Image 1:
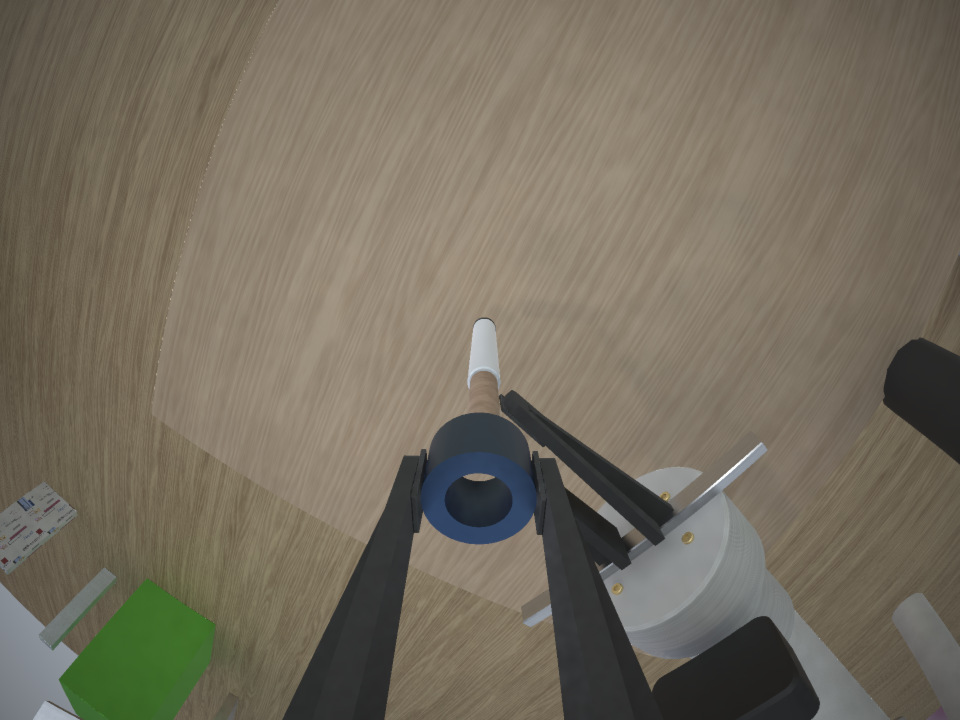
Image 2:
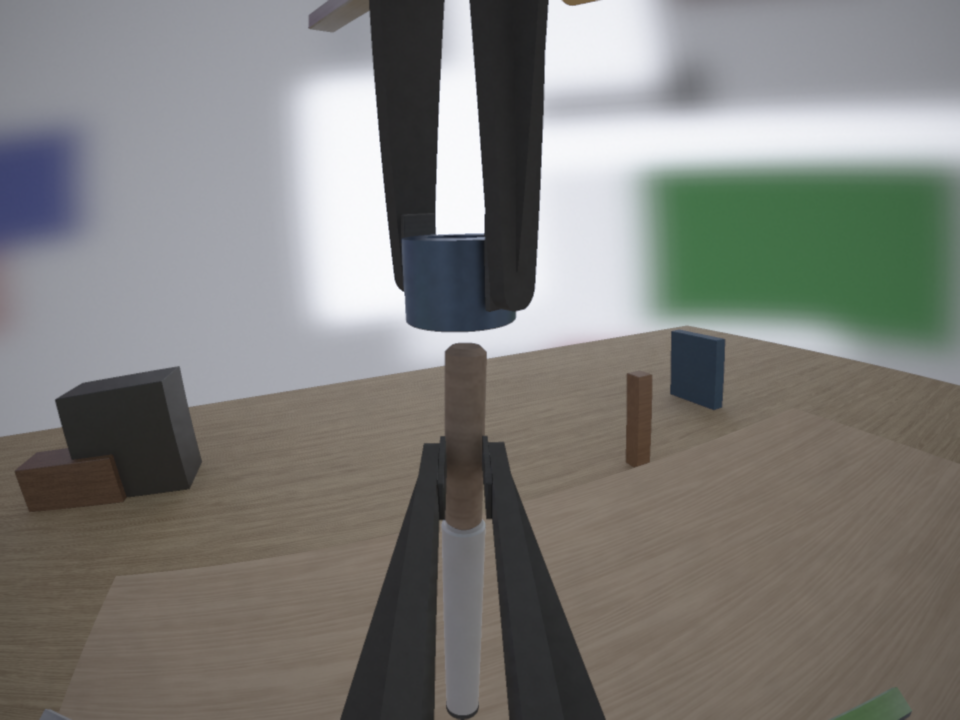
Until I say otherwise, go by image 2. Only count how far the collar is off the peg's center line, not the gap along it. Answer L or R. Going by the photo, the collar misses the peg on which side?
L

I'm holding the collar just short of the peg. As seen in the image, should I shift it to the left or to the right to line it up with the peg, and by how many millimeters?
To the right, 1.2 mm

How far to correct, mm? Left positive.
-1.2 mm

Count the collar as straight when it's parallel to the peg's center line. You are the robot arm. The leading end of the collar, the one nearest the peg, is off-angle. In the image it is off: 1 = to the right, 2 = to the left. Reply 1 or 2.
1

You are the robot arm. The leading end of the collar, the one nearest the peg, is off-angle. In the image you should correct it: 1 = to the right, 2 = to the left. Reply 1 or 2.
2

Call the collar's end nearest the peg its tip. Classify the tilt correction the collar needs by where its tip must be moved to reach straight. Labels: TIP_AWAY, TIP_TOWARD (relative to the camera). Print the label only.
TIP_TOWARD

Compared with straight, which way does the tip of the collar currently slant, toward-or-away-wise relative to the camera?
Away from the camera
